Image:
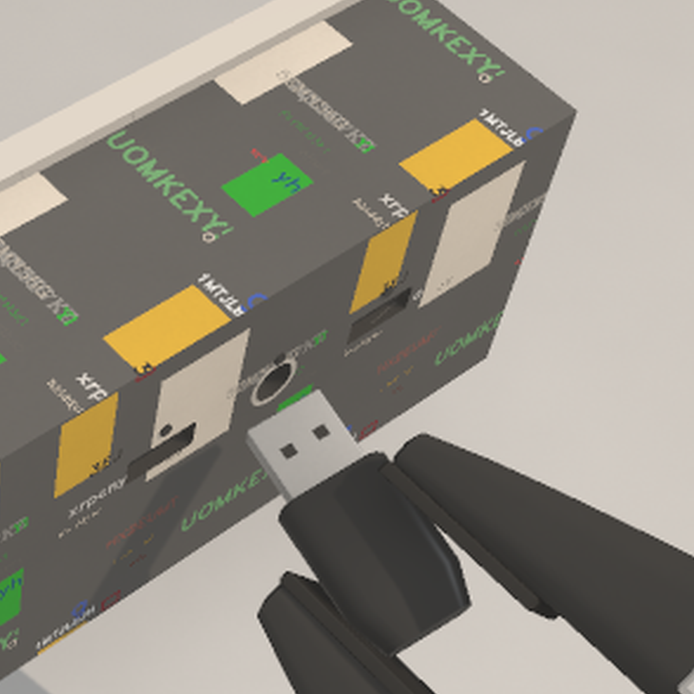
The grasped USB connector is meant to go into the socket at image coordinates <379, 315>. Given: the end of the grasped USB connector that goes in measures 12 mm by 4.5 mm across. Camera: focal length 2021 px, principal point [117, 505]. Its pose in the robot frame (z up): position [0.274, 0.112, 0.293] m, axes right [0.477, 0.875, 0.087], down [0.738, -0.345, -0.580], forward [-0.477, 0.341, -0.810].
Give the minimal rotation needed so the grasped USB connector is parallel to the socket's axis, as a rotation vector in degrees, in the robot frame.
[2, -11, 6]

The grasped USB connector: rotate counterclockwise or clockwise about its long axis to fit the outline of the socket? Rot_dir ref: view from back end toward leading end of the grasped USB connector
clockwise

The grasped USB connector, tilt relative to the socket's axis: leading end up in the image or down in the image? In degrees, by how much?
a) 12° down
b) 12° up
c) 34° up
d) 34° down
b

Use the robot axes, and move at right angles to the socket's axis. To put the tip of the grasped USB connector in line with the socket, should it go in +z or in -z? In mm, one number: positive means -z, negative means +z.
5.5

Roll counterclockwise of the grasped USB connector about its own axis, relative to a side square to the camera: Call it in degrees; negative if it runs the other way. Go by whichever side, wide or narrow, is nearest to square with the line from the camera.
-14

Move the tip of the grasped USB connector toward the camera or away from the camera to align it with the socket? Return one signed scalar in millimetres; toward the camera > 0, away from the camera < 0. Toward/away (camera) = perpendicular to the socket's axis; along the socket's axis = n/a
-21.0

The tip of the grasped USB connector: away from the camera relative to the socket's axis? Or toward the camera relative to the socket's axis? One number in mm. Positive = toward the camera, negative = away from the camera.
21.0

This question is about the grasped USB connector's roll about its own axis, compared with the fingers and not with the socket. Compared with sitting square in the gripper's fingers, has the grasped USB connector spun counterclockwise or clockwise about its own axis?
clockwise

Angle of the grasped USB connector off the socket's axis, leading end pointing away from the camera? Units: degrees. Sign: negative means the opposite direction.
-6

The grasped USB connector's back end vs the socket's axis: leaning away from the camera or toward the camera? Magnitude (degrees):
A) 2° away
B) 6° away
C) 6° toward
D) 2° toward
B
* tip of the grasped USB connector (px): [281, 414]
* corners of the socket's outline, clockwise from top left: [352, 322], [413, 284], [406, 308], [346, 345]
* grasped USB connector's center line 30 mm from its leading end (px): [402, 590]
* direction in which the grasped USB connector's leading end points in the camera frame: [-0.52, -0.81, 0.28]
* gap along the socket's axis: 7.7 mm
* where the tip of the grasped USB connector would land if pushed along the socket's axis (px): [244, 379]
